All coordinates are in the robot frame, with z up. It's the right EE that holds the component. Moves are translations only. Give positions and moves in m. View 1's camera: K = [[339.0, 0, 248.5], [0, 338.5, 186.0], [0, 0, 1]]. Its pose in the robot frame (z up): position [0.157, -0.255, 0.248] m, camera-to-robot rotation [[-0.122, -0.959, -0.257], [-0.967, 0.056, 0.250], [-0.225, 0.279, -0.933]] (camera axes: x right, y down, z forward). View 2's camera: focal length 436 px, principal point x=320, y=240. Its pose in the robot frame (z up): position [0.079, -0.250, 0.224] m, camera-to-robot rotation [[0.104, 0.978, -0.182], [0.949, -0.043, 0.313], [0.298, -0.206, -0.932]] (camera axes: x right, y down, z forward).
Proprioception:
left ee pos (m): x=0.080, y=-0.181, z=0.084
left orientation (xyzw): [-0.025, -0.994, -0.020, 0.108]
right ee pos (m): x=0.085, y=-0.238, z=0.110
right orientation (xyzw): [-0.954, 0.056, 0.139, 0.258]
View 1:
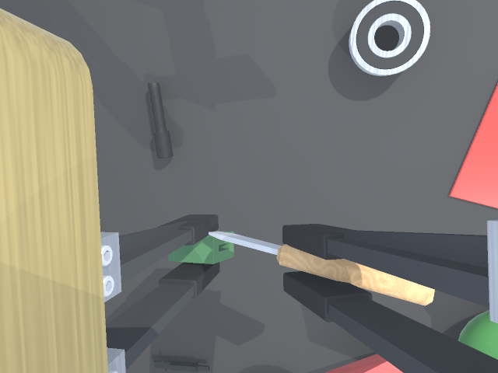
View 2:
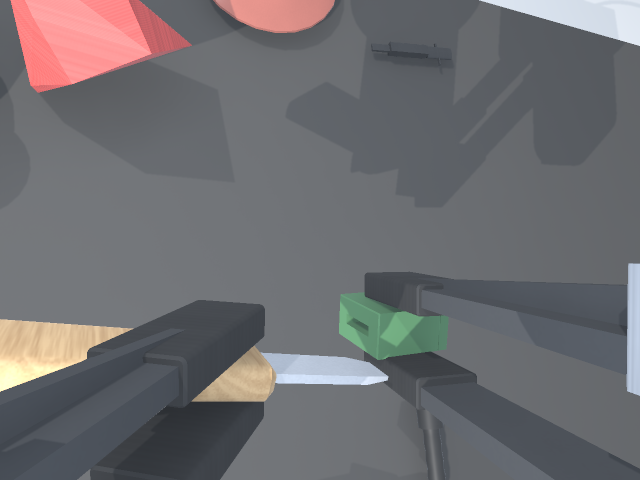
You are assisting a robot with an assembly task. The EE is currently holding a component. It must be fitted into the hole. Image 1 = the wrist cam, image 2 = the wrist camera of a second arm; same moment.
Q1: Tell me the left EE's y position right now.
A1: -0.181
